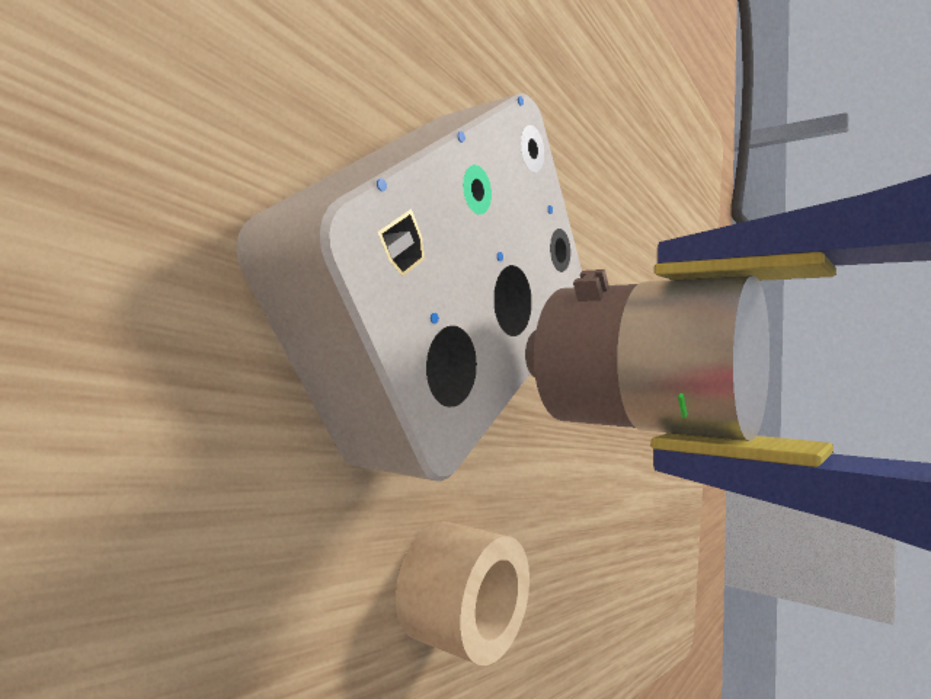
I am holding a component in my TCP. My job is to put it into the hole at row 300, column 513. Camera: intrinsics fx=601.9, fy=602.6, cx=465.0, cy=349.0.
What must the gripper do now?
Move the component 11.3 mm toward the top of the picture. Then guide it straight in.
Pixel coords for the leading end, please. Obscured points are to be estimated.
(537, 353)
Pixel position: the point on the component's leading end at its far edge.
(549, 352)
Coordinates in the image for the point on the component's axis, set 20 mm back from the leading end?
(628, 355)
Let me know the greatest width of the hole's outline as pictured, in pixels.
71
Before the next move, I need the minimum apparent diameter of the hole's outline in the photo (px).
38
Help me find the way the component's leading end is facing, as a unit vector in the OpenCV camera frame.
[-0.80, -0.01, 0.60]
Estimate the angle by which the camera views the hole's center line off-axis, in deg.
58
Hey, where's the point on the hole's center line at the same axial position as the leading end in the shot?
(536, 300)
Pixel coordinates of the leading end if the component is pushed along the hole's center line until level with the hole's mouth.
(514, 353)
